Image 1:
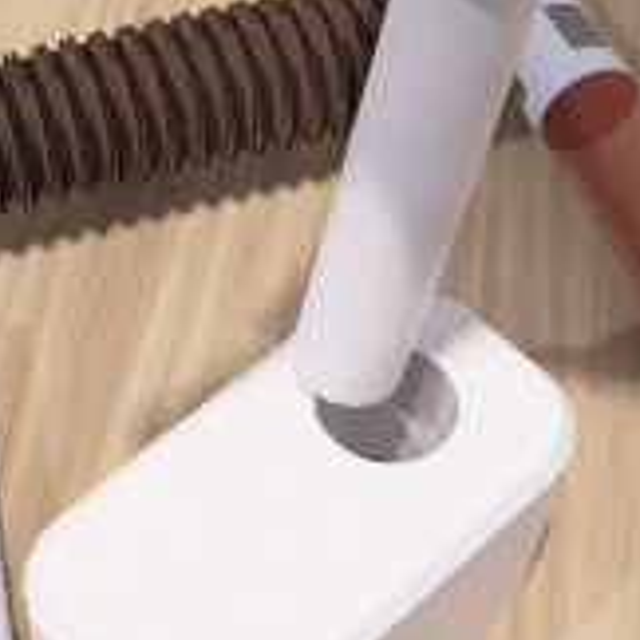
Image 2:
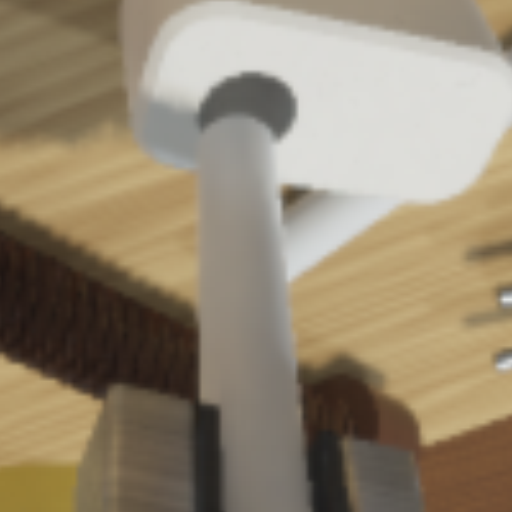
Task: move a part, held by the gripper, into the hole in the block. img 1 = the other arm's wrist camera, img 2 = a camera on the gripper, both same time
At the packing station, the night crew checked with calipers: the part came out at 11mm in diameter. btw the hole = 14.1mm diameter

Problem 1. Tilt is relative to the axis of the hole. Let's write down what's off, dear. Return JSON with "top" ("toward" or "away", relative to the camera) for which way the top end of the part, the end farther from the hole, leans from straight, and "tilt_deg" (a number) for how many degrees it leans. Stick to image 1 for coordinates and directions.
{"top": "away", "tilt_deg": 4.7}
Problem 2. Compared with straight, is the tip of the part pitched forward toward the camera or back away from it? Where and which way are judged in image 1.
The tip is pitched forward toward the camera.
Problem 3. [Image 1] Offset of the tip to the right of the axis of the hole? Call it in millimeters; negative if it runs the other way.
-4.4
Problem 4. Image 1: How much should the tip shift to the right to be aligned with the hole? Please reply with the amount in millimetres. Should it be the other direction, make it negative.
4.4
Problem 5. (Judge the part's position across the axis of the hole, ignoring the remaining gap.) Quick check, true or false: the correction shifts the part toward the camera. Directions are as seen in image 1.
True
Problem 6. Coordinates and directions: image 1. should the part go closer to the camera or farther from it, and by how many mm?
closer to the camera, 3.3 mm
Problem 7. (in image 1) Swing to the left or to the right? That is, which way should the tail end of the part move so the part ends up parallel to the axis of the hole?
Left
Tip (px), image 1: [346, 360]
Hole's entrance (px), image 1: [386, 401]
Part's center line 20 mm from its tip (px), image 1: [394, 216]
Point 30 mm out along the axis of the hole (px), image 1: [426, 190]
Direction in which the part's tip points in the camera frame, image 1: [-0.09, 0.51, 0.86]
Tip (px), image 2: [236, 148]
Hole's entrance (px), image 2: [247, 113]
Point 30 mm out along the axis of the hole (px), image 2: [283, 259]
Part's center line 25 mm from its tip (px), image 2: [241, 258]
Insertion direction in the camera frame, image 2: [-0.22, -0.68, 0.70]
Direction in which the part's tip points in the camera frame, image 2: [-0.12, -0.63, 0.77]
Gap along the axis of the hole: 0.9 mm
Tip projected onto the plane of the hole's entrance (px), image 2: [235, 144]
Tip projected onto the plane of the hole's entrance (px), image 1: [345, 366]
